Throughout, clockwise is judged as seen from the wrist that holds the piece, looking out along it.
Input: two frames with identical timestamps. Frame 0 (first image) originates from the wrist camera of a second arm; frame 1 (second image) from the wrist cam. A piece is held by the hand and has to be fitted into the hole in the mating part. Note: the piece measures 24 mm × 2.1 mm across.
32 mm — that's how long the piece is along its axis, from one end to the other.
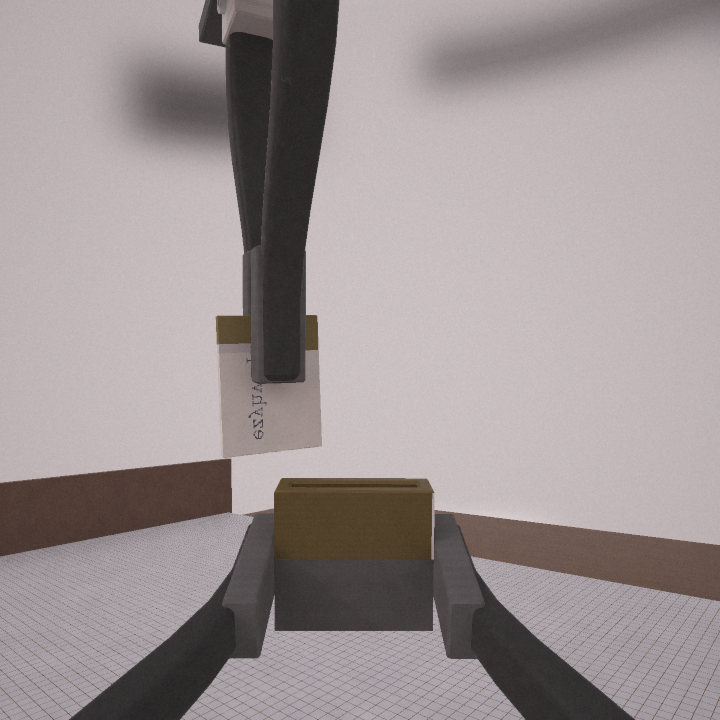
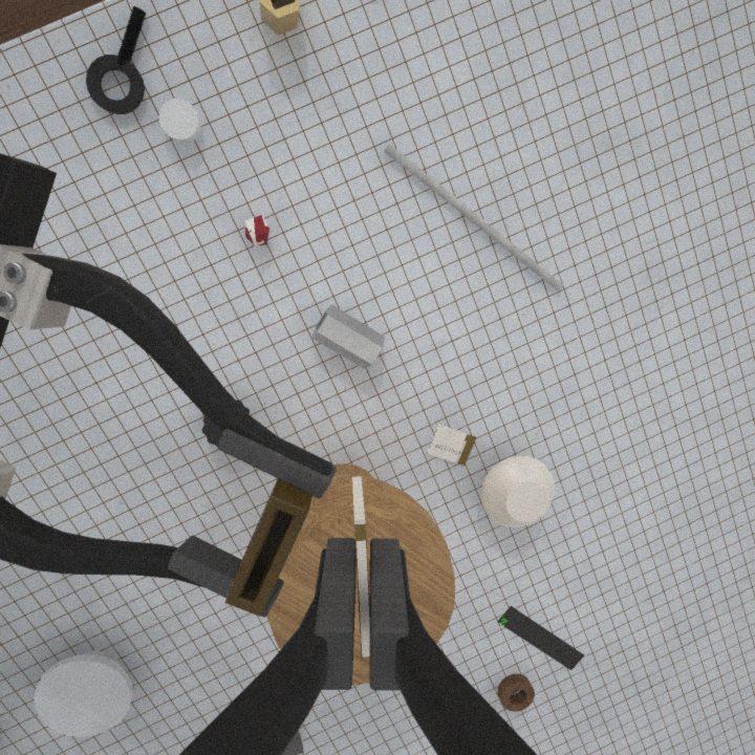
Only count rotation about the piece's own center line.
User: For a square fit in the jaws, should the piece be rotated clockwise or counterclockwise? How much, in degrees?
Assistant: clockwise, 3°
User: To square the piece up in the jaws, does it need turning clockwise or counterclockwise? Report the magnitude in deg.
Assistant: clockwise, 3°
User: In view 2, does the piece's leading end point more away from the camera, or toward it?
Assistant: away
